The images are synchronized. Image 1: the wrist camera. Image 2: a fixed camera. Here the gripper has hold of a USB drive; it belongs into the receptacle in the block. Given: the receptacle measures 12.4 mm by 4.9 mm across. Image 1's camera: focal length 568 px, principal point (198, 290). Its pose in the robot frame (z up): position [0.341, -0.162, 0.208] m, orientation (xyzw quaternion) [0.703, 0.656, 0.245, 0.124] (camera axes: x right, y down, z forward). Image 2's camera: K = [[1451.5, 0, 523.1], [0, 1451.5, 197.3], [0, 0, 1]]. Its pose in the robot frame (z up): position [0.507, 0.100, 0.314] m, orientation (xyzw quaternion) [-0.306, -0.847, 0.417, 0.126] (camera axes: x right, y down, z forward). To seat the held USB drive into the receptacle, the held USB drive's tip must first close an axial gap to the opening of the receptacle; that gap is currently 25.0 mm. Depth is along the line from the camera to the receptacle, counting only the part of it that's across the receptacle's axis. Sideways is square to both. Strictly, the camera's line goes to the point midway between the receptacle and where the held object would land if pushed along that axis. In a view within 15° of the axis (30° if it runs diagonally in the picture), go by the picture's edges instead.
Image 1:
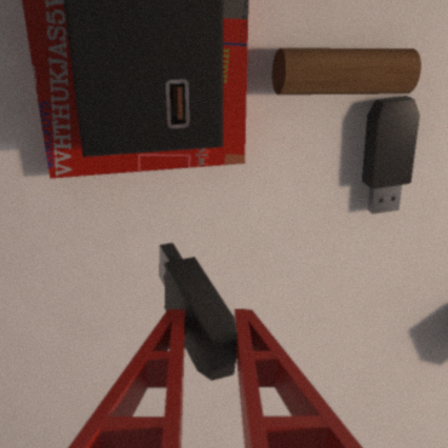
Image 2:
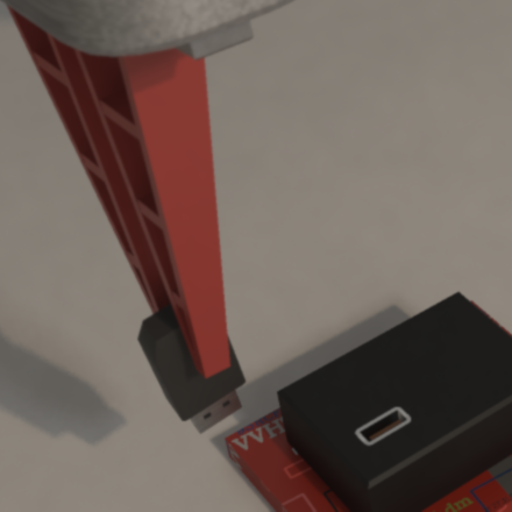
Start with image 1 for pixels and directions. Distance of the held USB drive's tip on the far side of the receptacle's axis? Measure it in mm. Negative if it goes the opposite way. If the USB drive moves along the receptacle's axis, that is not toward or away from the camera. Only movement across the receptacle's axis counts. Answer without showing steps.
34.8
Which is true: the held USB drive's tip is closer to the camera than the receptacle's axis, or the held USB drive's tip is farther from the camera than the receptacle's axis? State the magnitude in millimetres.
34.8 mm farther
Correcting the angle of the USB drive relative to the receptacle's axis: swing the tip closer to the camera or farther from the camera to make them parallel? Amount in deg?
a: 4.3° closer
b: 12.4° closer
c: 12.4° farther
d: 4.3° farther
c
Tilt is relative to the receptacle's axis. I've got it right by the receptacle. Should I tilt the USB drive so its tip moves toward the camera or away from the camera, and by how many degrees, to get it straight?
Tip away from the camera, 12.4°
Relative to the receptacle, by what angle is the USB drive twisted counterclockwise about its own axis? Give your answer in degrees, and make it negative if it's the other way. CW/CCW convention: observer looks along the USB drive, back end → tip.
-1.7
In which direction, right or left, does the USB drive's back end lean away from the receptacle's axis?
Right
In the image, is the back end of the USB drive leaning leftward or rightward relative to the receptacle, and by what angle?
Rightward, 7.2°
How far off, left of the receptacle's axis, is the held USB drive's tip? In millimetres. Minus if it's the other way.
21.9
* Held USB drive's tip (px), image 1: (165, 259)
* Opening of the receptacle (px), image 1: (177, 104)
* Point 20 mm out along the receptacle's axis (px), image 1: (188, 120)
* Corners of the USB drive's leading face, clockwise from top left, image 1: (158, 244), (173, 241), (172, 273), (158, 276)
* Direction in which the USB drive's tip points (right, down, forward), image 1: [-0.36, -0.60, 0.72]
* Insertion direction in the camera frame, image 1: [-0.18, -0.50, 0.85]
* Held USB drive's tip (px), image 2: (217, 414)
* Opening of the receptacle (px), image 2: (383, 425)
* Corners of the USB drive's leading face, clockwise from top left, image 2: (191, 422), (233, 395), (242, 407), (200, 434)
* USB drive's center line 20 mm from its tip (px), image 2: (199, 373)
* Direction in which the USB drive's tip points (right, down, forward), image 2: [0.05, 0.61, 0.79]
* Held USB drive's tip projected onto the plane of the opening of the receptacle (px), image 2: (234, 482)
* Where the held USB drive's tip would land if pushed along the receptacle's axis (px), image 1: (156, 226)
